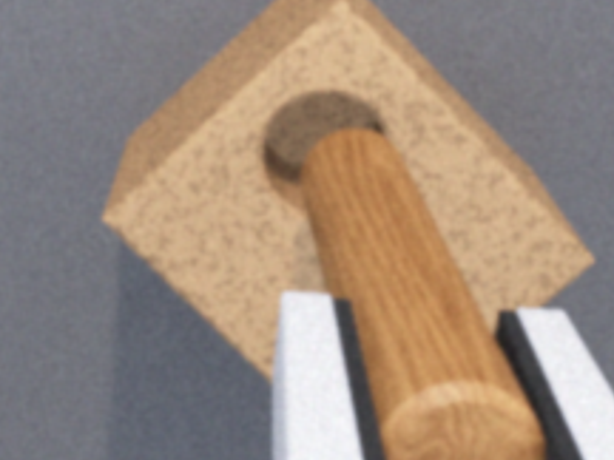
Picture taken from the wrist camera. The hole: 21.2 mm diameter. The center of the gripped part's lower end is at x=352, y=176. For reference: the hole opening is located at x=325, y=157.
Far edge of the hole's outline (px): x=338, y=215
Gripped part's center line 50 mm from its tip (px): x=405, y=318
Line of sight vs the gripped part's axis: 22°
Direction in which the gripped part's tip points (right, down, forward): [-0.05, -0.22, 0.98]
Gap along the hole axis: 7.5 mm
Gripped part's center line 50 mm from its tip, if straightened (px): x=385, y=309
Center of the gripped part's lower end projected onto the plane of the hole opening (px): x=348, y=162
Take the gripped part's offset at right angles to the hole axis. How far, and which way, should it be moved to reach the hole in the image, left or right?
3.6 mm left
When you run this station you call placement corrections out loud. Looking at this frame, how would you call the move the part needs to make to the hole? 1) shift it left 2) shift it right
1
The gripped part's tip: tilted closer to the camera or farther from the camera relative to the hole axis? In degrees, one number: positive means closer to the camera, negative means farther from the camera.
+2
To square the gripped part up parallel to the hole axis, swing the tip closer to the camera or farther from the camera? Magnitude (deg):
Farther, 2°
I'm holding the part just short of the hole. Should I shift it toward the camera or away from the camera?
I should shift it toward the camera.
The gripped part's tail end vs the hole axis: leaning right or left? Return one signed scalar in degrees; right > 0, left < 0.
+3
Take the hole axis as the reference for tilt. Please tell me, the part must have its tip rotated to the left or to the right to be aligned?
To the right.
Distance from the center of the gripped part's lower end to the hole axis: 3.9 mm
